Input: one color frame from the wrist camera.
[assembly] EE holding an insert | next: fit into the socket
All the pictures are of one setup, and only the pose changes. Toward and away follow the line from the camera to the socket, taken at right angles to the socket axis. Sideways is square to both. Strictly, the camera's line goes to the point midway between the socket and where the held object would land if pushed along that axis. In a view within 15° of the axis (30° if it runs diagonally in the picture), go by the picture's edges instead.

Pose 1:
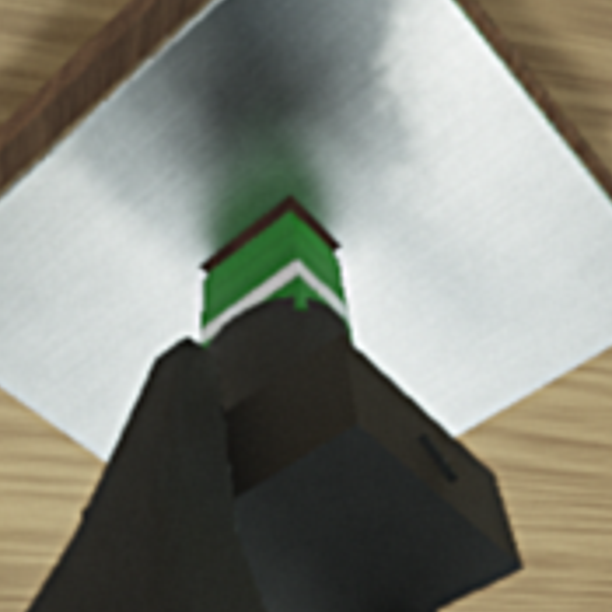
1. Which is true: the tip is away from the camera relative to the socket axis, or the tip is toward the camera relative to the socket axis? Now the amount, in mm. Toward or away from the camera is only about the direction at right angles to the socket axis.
0 mm
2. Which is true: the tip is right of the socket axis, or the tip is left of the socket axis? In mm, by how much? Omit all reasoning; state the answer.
0 mm
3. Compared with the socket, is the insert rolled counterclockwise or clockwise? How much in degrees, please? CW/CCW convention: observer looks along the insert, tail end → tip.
0.0°

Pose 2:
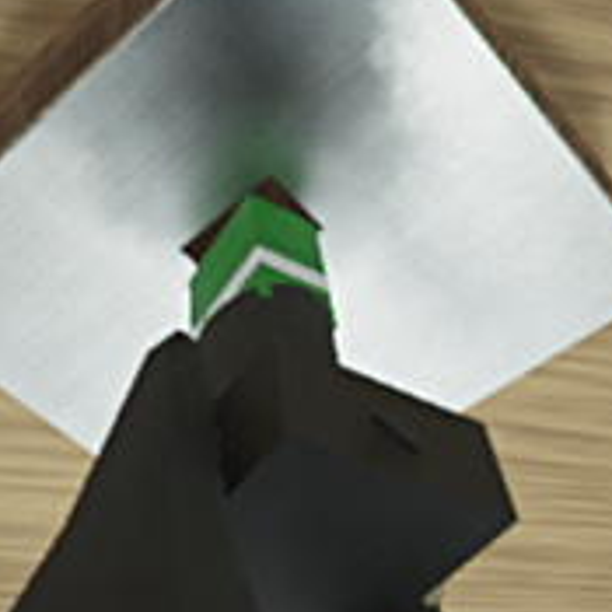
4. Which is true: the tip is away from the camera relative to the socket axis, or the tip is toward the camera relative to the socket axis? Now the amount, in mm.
0 mm
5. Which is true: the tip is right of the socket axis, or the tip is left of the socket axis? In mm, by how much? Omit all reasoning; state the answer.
0 mm
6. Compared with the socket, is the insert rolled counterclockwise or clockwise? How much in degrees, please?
counterclockwise, 16.6°

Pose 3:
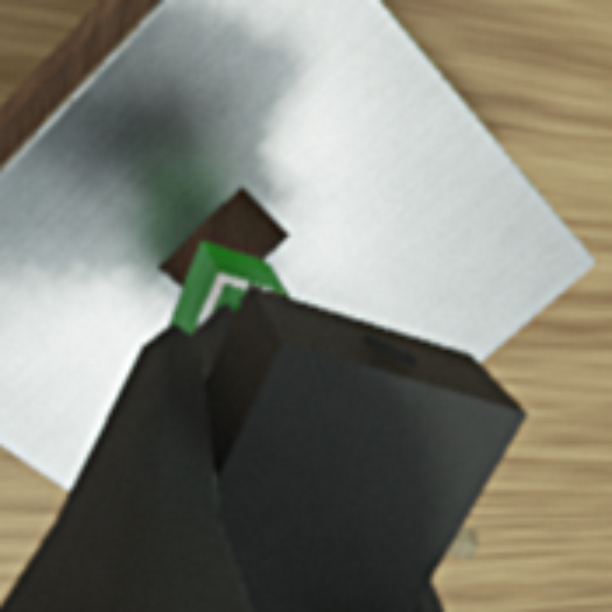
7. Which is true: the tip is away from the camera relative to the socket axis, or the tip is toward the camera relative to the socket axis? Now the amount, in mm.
away, 2 mm
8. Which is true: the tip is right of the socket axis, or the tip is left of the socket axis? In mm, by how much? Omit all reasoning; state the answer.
left, 5 mm
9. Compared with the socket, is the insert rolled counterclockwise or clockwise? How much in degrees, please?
counterclockwise, 23.2°

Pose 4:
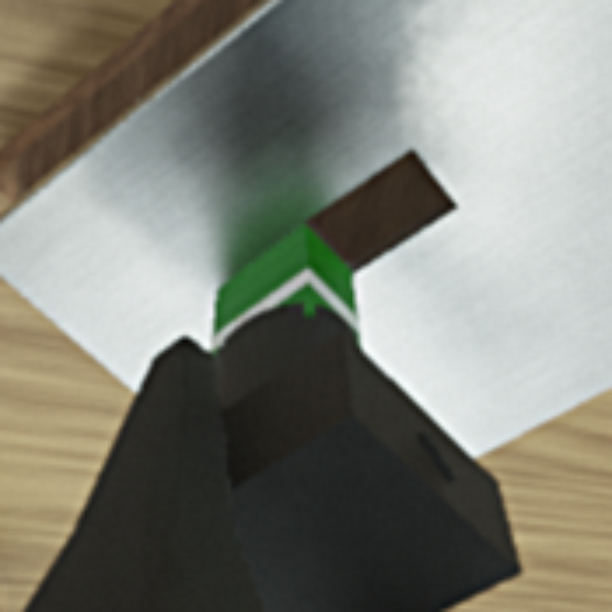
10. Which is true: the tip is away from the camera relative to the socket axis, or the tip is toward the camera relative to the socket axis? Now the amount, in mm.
away, 9 mm
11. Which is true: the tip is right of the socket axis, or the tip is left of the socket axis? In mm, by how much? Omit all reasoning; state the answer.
left, 16 mm
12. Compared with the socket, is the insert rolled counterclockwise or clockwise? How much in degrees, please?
counterclockwise, 2.8°
